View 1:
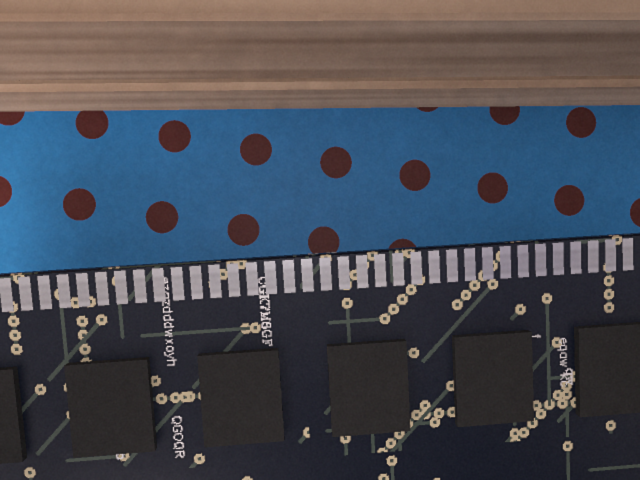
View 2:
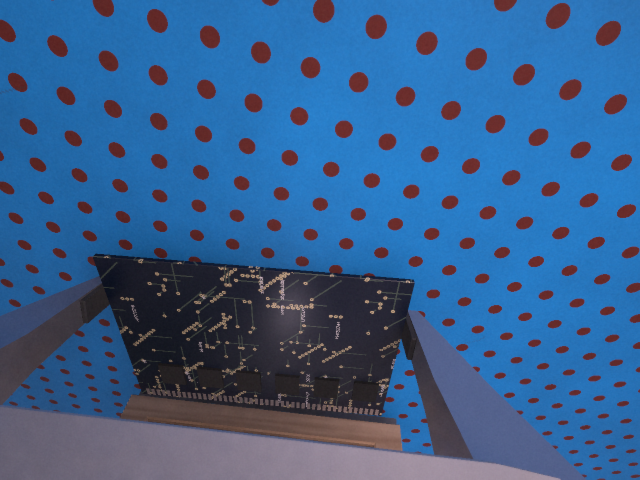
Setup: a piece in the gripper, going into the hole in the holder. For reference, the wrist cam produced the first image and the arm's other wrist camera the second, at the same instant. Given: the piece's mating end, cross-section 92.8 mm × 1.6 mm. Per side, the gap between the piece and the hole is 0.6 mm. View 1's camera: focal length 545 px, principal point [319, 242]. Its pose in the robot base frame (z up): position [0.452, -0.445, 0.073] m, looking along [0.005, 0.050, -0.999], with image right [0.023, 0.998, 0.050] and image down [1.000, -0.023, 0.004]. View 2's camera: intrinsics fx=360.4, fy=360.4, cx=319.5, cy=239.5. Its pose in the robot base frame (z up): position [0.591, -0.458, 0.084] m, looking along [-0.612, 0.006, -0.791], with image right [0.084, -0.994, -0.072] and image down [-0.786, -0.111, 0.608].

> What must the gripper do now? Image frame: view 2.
Tilt the piece's back end 5° toward the camera, pivoting on its leading end. Move the piece 1 mm left and 4 mm toward the camera. Then slide it straight in.
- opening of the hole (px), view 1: [326, 83]
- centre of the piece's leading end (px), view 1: [327, 253]
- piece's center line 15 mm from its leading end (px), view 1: [335, 385]
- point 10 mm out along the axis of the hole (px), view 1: [328, 181]
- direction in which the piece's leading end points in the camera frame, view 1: [-0.06, -0.99, -0.09]
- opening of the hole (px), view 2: [259, 434]
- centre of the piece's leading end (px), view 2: [261, 403]
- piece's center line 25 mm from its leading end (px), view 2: [258, 361]
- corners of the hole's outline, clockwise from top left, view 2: [150, 418], [371, 443], [371, 451], [147, 425]
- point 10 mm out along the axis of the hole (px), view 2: [259, 423]
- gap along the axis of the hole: 17 mm
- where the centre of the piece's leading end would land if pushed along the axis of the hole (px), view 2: [261, 424]
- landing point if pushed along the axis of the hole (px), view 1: [324, 94]
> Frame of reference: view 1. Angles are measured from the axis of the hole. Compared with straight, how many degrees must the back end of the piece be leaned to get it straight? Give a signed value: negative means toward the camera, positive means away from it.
-5°
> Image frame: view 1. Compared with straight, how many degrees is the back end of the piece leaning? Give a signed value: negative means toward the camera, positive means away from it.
+5°
